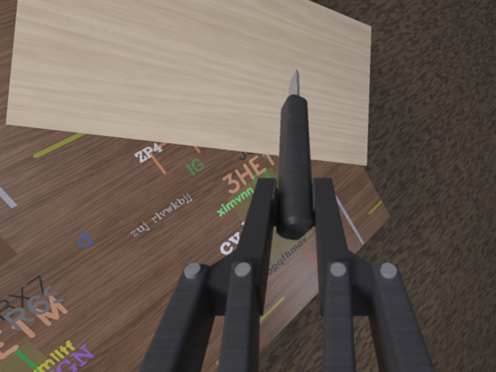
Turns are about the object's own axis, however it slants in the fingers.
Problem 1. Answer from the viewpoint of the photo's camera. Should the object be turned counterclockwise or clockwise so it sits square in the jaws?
counterclockwise
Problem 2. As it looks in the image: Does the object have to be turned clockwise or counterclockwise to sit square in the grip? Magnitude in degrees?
27° counterclockwise
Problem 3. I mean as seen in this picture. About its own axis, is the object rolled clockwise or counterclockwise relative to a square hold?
clockwise
